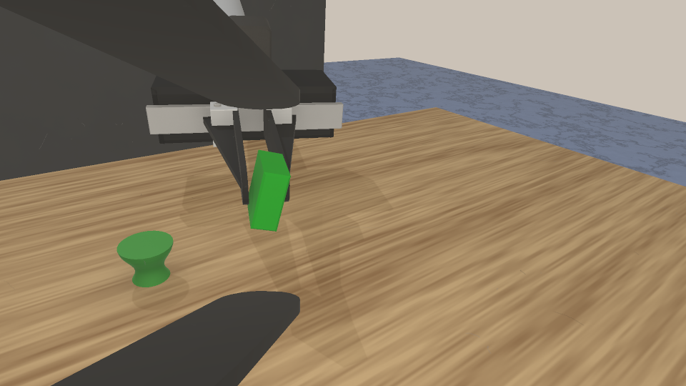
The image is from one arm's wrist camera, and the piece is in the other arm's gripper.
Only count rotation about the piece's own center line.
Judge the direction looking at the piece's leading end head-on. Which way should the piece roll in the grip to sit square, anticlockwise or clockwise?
anticlockwise
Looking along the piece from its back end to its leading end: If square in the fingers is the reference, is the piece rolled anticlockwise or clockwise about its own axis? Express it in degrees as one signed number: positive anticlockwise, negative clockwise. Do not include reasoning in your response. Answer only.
14
